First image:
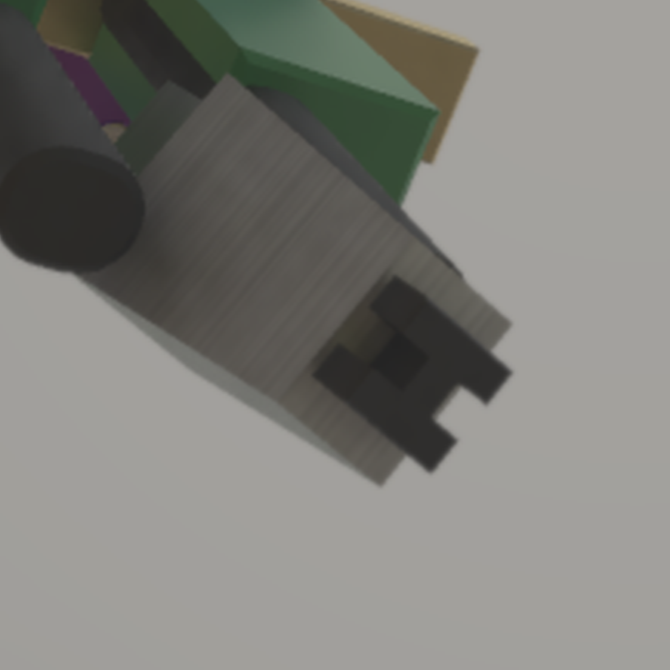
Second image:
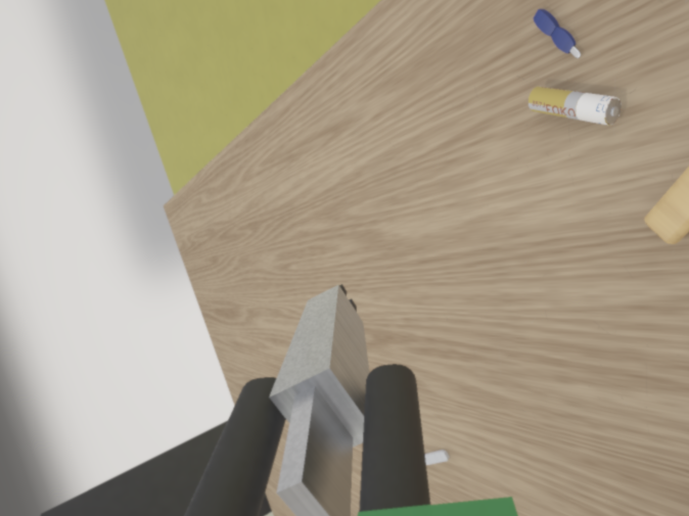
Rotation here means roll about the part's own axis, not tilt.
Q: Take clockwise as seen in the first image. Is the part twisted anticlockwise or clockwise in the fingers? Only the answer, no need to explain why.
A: clockwise

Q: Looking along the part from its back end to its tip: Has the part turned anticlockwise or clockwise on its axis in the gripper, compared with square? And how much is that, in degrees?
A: anticlockwise, 22.5 degrees

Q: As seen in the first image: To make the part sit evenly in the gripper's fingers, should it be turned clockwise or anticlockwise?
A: anticlockwise

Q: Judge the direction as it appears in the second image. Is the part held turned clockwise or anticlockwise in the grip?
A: anticlockwise
